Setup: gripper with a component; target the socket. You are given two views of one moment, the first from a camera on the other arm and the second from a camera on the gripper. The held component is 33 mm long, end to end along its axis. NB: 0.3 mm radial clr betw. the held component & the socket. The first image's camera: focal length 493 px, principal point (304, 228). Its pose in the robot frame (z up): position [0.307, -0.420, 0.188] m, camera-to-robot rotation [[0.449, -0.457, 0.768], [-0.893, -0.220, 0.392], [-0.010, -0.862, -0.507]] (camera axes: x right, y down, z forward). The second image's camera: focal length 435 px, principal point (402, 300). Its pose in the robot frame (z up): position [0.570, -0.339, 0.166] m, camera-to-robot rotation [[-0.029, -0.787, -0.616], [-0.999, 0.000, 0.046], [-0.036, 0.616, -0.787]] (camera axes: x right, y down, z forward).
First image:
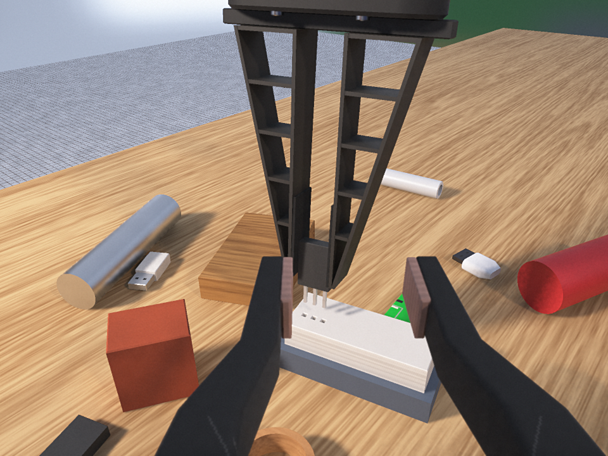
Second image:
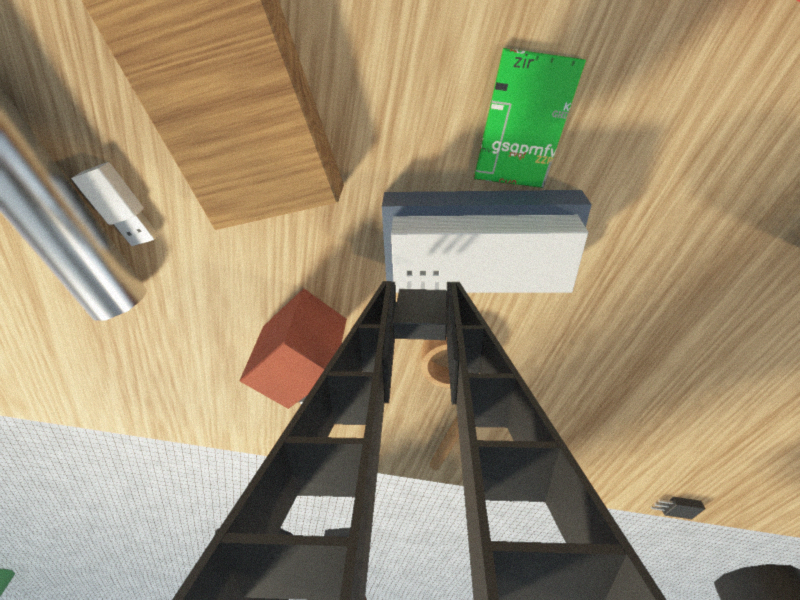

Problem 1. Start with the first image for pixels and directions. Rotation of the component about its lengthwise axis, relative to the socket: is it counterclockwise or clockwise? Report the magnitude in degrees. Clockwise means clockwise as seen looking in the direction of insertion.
0°

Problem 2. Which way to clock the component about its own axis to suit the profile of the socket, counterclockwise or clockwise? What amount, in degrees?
0°

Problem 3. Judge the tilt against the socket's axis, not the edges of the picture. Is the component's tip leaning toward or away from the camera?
It's leaning toward the camera.

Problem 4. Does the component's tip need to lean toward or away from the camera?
It needs to lean away from the camera.

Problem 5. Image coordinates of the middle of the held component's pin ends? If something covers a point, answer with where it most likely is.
(314, 304)

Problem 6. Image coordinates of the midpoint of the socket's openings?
(313, 317)

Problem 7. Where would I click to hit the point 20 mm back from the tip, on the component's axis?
(316, 267)

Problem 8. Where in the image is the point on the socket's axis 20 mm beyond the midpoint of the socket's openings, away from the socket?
(313, 285)

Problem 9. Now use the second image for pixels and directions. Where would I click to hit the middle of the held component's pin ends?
(423, 283)

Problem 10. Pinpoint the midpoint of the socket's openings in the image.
(422, 273)

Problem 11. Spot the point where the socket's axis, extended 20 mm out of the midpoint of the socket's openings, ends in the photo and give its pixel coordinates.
(422, 305)

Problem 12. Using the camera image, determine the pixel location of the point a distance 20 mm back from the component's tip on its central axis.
(421, 310)

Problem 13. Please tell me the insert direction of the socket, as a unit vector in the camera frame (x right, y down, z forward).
[0.04, -0.62, 0.79]

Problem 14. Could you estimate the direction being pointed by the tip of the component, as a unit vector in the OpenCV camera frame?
[0.07, -0.49, 0.87]

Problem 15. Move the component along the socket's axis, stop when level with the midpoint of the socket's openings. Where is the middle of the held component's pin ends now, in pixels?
(423, 271)

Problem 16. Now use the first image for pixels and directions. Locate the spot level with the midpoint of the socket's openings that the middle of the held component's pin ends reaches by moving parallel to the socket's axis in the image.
(314, 316)
